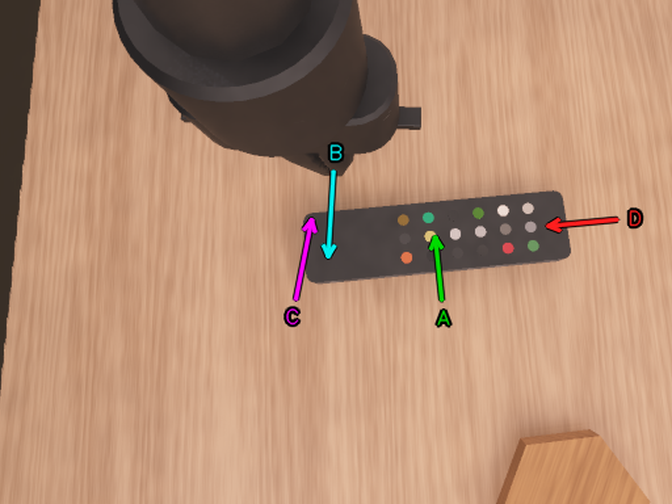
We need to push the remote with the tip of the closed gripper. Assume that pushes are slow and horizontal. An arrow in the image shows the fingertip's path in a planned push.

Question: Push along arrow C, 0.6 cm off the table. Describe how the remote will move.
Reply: It slides, and turns clockwise by about 20° (seen from above).
